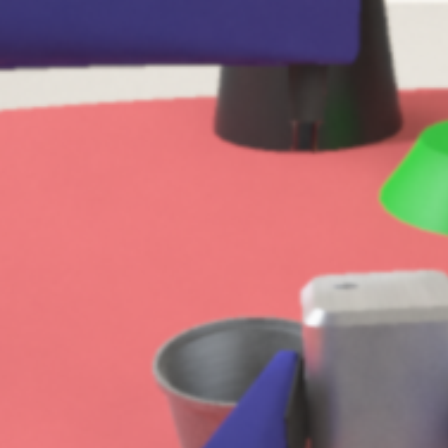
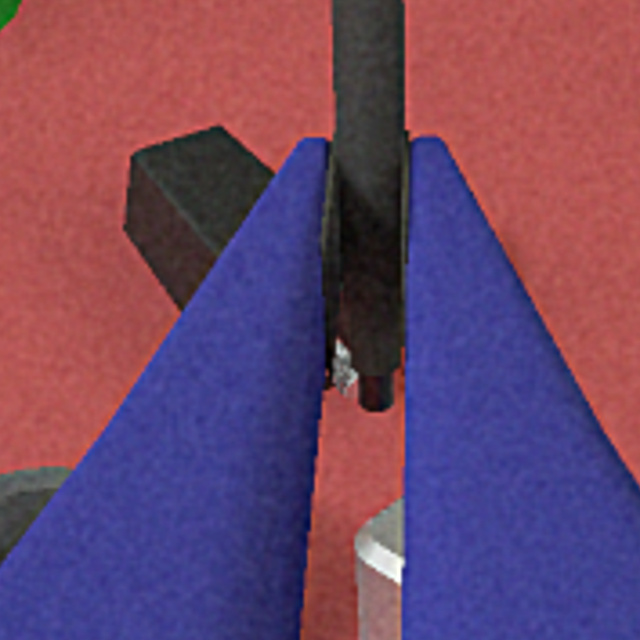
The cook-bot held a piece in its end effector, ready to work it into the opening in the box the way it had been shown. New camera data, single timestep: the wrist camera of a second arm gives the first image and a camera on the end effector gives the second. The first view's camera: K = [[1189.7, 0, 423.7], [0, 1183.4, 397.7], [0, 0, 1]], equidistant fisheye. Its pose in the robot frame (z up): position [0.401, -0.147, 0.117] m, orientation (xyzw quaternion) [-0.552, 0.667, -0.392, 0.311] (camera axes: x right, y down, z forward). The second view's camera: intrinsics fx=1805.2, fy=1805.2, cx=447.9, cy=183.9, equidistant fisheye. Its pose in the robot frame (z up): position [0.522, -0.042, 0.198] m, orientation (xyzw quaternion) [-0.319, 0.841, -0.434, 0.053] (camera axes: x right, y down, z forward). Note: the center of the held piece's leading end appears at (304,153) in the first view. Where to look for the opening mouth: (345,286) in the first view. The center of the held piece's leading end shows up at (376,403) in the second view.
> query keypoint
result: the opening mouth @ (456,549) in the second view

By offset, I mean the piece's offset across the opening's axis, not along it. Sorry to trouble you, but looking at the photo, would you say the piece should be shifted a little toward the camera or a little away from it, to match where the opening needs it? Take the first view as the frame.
toward
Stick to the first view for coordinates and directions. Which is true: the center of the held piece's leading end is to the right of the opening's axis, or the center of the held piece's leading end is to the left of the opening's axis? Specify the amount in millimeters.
left, 5.8 mm
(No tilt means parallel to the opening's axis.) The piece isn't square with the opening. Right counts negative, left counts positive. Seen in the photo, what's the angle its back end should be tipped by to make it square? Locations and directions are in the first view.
5.2°
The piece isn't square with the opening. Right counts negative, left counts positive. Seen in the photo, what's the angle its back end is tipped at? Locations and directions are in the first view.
-5.2°
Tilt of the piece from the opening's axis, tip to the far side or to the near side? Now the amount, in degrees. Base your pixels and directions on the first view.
near side, 4.2°
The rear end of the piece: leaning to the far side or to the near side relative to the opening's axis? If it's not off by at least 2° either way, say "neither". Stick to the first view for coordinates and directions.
far side
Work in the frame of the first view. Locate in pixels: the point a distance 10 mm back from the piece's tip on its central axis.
(307,93)
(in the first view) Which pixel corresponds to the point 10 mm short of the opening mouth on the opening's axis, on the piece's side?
(343,226)
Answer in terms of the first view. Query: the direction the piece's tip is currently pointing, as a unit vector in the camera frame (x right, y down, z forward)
[-0.05, 0.98, 0.20]
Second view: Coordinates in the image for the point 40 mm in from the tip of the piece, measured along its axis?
(368,64)
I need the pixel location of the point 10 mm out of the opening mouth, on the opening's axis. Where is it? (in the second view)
(455,484)
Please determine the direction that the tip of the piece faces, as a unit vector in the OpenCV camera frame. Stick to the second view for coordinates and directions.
[0.00, 0.91, 0.41]
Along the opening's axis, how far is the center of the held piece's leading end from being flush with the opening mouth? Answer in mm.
21.9 mm
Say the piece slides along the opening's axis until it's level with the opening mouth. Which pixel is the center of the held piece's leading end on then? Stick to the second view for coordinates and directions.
(382,549)
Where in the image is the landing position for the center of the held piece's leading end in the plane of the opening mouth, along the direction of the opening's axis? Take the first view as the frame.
(310,280)
